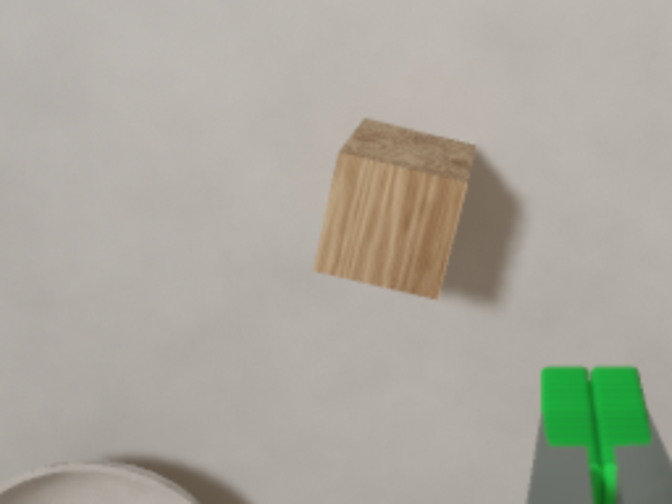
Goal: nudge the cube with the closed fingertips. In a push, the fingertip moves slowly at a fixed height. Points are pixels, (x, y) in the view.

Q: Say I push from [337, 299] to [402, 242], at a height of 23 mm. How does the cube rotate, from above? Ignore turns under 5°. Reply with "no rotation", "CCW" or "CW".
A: CCW
